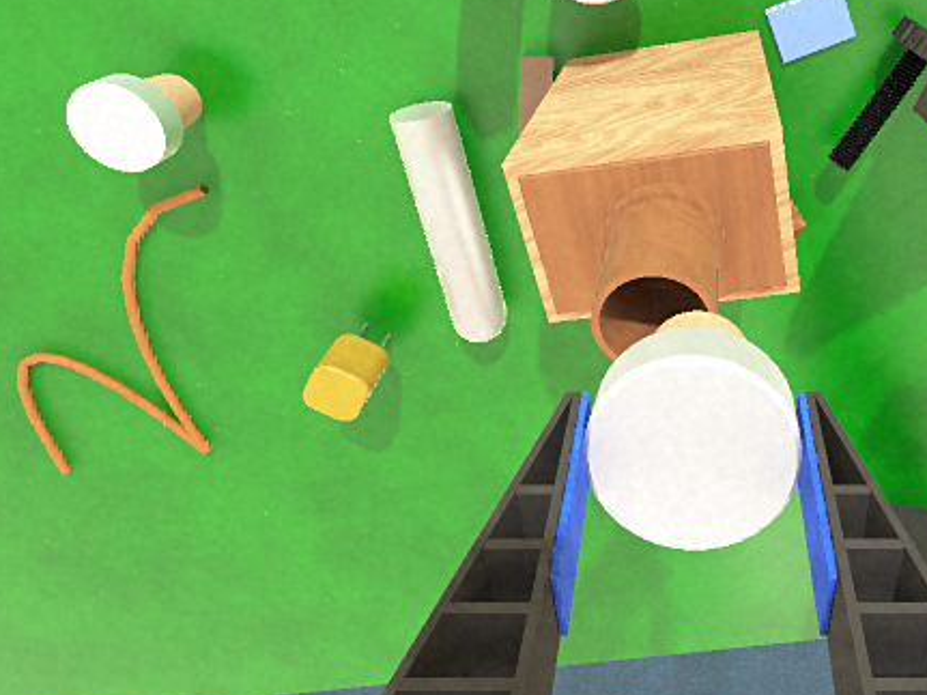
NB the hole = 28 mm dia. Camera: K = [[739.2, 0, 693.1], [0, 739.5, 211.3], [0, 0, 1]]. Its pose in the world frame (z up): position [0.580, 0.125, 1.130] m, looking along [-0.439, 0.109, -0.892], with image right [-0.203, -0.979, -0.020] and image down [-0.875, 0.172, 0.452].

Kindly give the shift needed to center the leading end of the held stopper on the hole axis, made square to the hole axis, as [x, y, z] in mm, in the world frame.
[-2.1, 11.9, 0.0]

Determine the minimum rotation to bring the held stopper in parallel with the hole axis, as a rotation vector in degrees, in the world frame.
[-2, -12, 0]

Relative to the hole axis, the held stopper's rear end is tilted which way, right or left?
Left

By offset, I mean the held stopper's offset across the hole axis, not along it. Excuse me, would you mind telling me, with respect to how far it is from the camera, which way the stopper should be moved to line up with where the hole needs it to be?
Farther from the camera

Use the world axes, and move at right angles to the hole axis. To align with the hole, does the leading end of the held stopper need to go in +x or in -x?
-x

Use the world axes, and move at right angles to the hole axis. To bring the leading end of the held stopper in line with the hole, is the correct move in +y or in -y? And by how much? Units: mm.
+y, 11.9 mm

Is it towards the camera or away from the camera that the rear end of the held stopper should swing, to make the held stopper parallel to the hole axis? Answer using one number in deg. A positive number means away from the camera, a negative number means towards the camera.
12.2

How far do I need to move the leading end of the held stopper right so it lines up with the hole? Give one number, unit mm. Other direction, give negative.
-10.9

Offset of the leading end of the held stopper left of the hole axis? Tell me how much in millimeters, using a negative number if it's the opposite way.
-10.9
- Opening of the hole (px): (654, 323)
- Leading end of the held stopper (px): (698, 360)
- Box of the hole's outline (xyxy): [599, 276, 710, 368]
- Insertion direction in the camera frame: [0.02, -0.45, 0.89]
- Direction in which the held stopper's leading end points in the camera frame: [0.03, -0.25, 0.97]
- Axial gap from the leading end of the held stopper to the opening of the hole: 19.8 mm
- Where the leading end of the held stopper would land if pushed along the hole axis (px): (699, 309)
